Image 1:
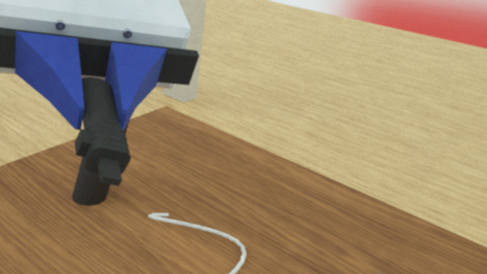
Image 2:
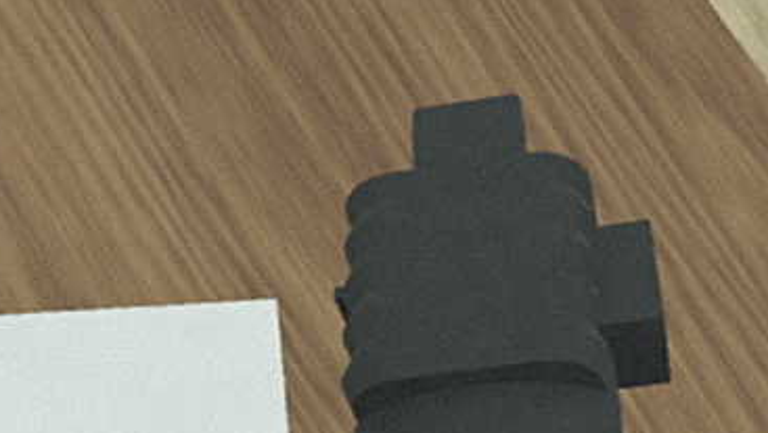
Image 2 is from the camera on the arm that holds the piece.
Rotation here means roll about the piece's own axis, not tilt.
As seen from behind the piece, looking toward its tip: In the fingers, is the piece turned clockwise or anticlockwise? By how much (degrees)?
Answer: Anticlockwise, 12.1 deg
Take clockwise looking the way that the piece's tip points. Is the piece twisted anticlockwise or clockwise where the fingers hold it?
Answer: Anticlockwise
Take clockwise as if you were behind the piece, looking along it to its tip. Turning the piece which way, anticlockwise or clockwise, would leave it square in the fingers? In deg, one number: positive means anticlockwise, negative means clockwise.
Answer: -12.1
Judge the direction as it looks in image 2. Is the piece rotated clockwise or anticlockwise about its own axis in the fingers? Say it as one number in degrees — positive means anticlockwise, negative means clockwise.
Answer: 12.1
